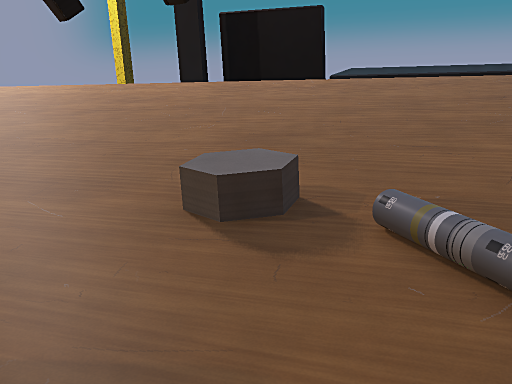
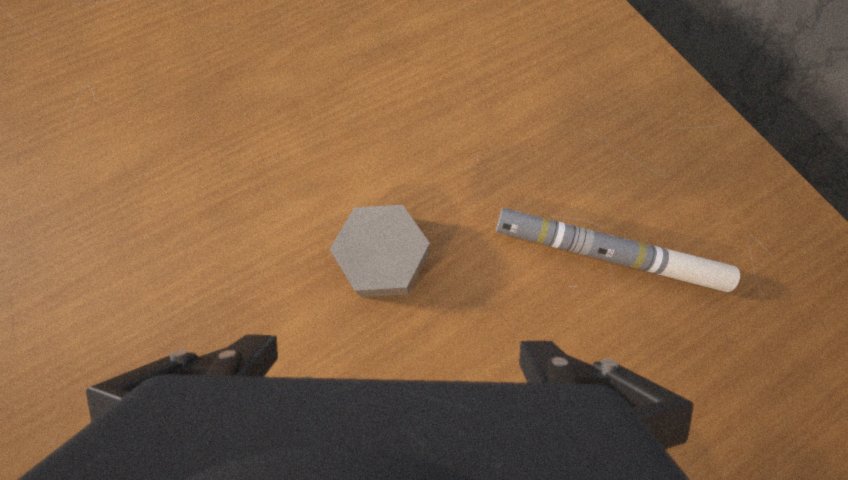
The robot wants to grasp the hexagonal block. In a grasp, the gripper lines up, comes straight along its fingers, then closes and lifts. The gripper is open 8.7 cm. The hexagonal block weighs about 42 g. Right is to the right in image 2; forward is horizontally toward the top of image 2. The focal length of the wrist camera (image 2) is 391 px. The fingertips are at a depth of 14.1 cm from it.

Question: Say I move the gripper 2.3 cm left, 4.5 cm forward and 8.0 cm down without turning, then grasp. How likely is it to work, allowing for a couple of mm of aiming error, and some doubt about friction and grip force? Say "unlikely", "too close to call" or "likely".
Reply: too close to call

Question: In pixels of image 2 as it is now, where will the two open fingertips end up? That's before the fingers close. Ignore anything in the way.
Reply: (296, 275) and (443, 278)

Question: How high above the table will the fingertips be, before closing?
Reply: 1.1 cm
